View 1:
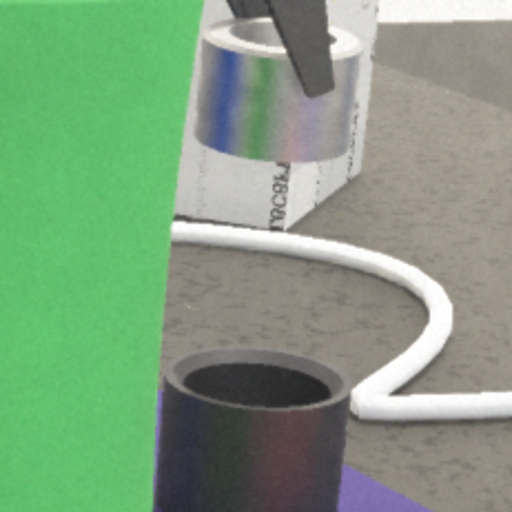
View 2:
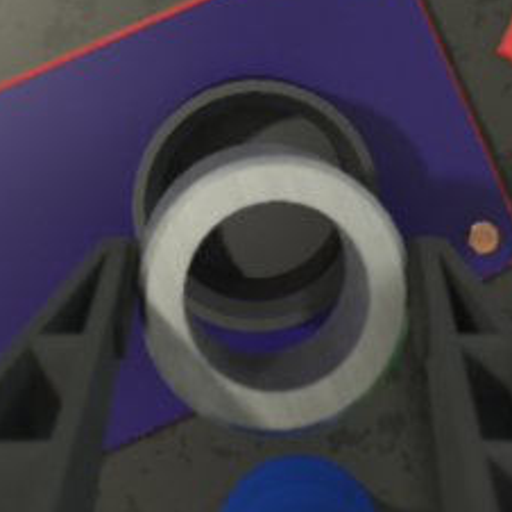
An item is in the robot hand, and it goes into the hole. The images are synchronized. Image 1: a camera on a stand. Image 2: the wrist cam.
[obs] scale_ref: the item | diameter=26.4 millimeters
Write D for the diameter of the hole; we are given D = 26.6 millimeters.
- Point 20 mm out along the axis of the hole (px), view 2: [259, 224]
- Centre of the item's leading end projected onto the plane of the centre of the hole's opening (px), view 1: [249, 377]
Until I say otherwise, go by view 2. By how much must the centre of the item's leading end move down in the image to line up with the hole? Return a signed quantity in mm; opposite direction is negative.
-1.6
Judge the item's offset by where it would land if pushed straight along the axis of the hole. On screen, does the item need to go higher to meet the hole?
Yes
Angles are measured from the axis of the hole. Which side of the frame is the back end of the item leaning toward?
Right
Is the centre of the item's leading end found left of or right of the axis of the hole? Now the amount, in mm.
0.0 mm
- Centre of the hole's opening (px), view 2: [256, 204]
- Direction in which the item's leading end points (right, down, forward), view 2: [-0.10, 0.08, 0.99]
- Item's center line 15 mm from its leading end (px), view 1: [281, 50]
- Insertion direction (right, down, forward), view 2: [-0.04, 0.07, 1.00]
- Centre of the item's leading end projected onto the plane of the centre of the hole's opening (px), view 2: [257, 217]
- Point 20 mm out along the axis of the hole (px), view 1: [268, 268]
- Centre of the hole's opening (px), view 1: [257, 377]
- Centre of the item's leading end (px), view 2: [262, 267]
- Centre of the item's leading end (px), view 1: [271, 139]
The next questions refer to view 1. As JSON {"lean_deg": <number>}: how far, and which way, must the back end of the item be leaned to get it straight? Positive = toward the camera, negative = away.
{"lean_deg": -3}
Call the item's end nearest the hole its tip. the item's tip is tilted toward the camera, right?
no
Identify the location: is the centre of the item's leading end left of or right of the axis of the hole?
Left
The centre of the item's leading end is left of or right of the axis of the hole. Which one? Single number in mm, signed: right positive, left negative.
-1.5
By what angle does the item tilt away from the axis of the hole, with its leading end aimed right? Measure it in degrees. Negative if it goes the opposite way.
-1
